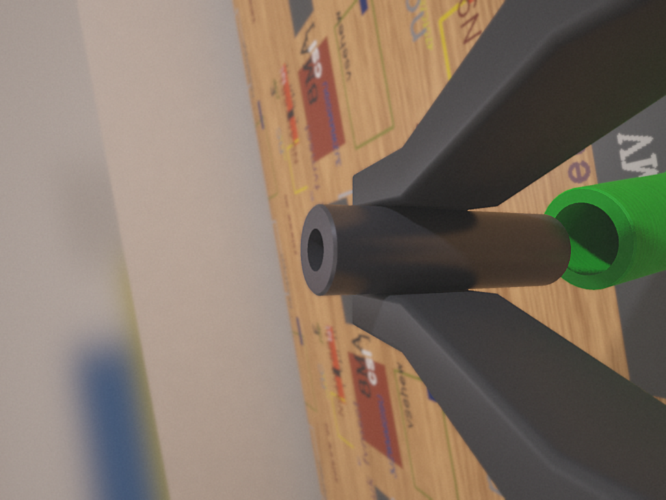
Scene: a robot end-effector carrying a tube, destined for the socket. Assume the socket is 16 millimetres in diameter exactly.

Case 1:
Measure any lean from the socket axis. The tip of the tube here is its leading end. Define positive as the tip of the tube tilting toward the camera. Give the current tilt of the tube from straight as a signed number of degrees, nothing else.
-2
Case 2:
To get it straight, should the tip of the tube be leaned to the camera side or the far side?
Lean it 2° to the camera side.
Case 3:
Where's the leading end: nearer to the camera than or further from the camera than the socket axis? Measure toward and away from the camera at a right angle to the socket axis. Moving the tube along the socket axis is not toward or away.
Further
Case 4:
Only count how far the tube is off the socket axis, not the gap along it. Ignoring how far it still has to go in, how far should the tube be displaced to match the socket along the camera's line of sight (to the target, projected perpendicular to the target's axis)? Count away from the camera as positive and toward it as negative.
-4.0 mm
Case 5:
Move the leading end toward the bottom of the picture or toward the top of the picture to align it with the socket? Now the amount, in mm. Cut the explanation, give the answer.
Up, 0.1 mm
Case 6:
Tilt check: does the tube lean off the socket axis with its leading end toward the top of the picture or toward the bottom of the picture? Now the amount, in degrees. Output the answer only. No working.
Down, 9°
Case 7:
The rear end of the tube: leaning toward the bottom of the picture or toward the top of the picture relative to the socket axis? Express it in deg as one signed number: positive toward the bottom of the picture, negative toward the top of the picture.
-9
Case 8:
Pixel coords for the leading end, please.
(538, 250)
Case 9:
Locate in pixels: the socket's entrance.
(582, 239)
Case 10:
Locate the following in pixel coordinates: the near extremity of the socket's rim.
(617, 231)
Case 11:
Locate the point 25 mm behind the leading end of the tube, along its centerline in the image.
(445, 250)
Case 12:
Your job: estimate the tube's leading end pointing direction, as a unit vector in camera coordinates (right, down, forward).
[0.91, 0.00, 0.42]
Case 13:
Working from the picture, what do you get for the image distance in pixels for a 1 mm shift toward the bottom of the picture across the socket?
4.7
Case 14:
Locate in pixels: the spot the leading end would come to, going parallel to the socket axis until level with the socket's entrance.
(566, 243)
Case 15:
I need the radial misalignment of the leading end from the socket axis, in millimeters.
4.0 mm
